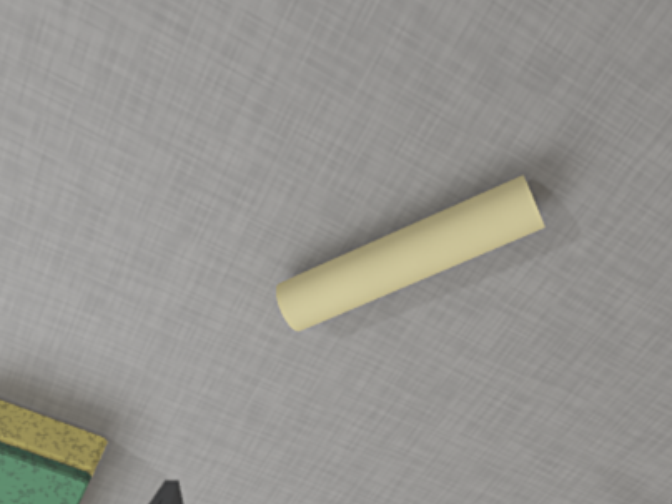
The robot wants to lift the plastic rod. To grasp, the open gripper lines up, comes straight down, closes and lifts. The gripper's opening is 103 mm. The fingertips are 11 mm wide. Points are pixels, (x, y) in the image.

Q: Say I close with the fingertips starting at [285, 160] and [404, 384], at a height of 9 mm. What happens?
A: It's held firmly, and lifts cleanly.
